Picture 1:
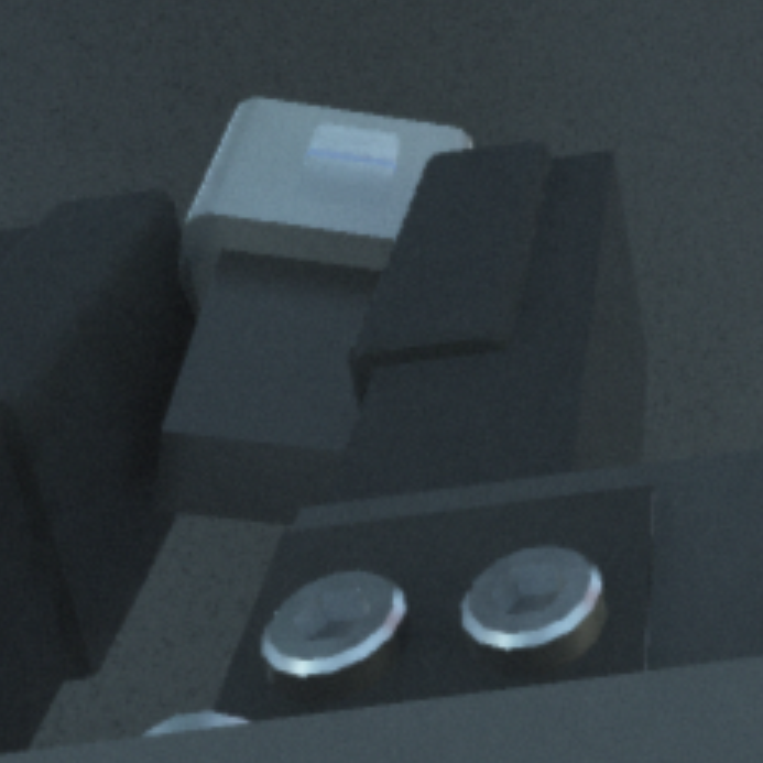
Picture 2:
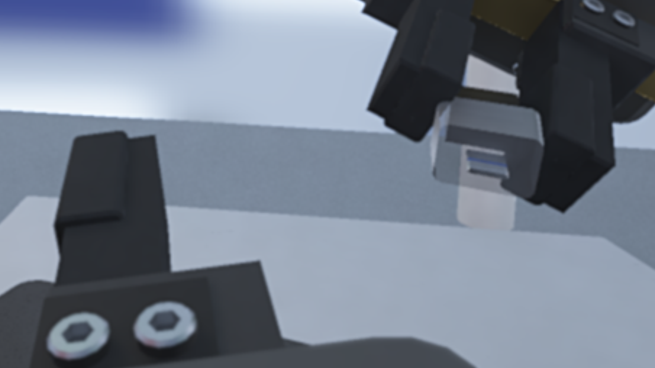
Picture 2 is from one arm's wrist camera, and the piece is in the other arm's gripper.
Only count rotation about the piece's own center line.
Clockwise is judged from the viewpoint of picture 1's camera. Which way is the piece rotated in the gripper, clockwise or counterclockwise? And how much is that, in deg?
21 degrees clockwise

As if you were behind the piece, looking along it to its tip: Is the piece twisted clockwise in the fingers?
yes

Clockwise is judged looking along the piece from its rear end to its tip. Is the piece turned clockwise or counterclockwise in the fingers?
clockwise

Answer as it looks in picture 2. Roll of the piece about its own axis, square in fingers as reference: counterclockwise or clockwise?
counterclockwise
